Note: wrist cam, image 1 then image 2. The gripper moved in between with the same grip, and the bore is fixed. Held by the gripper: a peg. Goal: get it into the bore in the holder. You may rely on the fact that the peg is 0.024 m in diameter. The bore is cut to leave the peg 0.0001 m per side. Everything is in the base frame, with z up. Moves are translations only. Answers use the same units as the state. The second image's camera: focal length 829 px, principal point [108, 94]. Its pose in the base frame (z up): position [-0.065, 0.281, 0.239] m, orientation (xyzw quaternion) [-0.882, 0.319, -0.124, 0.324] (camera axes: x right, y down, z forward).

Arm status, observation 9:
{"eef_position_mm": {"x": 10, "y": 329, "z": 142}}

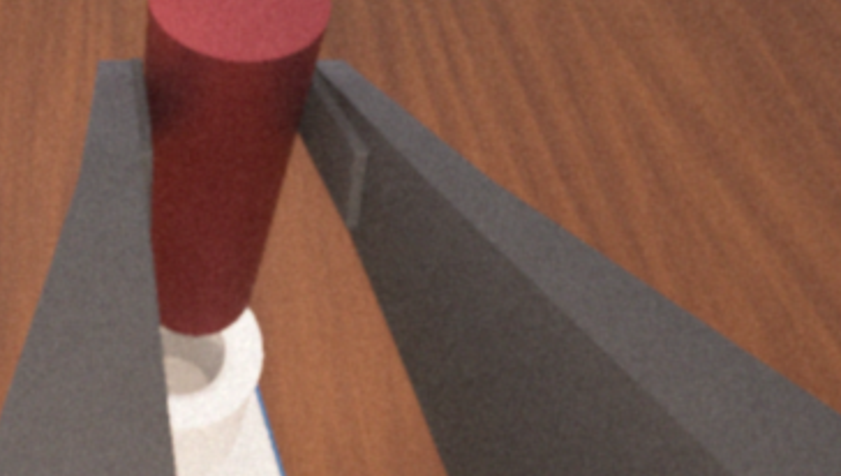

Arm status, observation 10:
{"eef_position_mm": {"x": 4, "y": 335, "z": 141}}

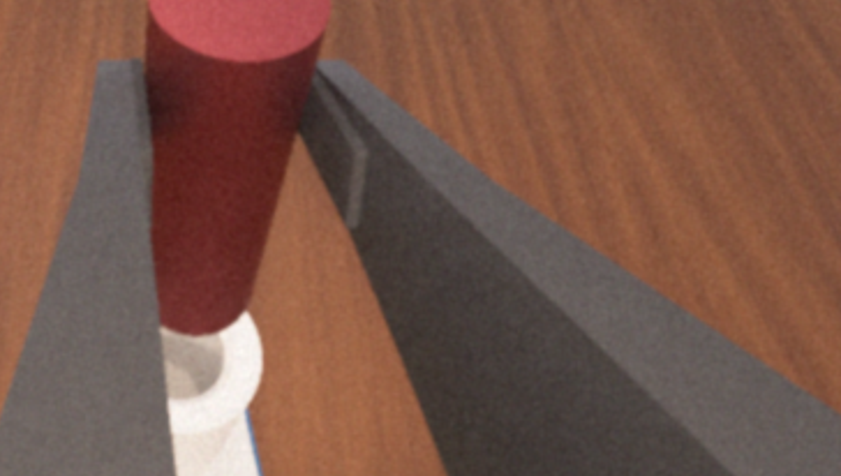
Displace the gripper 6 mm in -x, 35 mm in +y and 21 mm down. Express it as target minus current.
{"x": -6, "y": 35, "z": -21}
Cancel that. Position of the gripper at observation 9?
{"x": 10, "y": 329, "z": 142}
